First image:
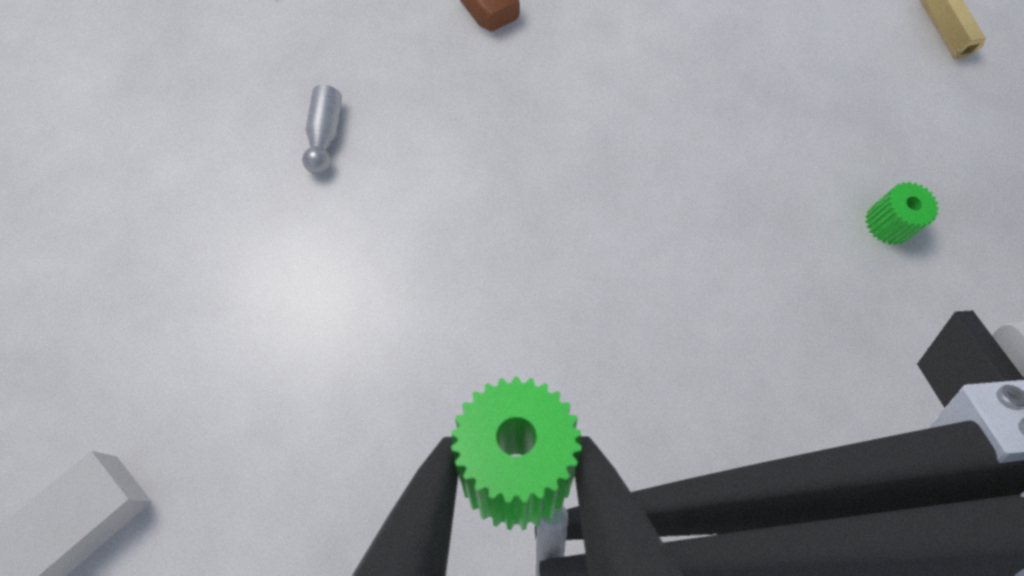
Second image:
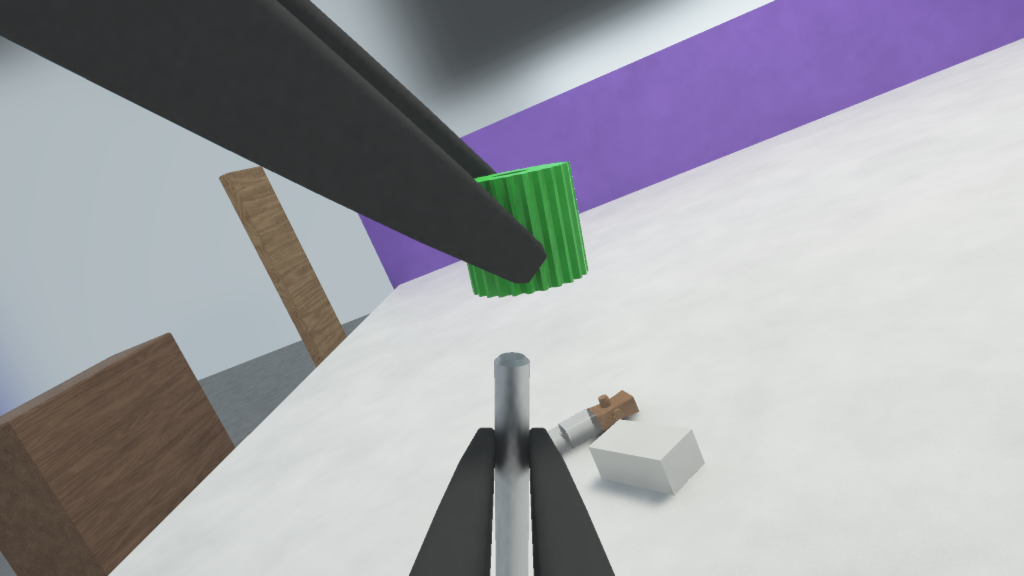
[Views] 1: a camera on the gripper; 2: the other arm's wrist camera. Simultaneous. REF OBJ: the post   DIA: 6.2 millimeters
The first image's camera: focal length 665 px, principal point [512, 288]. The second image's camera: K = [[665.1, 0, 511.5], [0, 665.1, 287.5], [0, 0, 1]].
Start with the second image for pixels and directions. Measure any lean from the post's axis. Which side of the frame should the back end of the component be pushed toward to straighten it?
Right
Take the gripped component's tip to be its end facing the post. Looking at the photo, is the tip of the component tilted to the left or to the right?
To the right.
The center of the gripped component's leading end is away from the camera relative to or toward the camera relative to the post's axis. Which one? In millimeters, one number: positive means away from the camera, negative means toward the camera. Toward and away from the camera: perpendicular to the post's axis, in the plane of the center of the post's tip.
7
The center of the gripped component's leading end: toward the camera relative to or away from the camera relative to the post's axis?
Away
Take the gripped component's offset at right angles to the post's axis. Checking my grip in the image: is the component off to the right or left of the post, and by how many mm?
Right, 3 mm
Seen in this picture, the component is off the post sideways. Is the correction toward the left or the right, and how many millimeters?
Toward the left, 3 mm
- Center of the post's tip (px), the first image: [552, 513]
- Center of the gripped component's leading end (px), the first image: [516, 471]
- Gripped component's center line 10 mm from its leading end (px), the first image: [516, 454]
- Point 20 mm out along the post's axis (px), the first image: [555, 463]
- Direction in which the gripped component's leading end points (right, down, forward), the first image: [0.01, 0.53, 0.85]
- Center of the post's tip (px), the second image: [511, 356]
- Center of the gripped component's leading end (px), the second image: [530, 280]
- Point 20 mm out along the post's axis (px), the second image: [511, 241]
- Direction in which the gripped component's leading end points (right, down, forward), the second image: [0.19, 0.96, 0.21]
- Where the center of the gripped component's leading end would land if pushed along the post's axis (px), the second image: [530, 344]
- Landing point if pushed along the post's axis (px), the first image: [517, 500]
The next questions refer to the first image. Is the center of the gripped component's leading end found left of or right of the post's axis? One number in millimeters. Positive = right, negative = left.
-7
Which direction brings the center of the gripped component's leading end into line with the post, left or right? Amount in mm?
Right, 7 mm
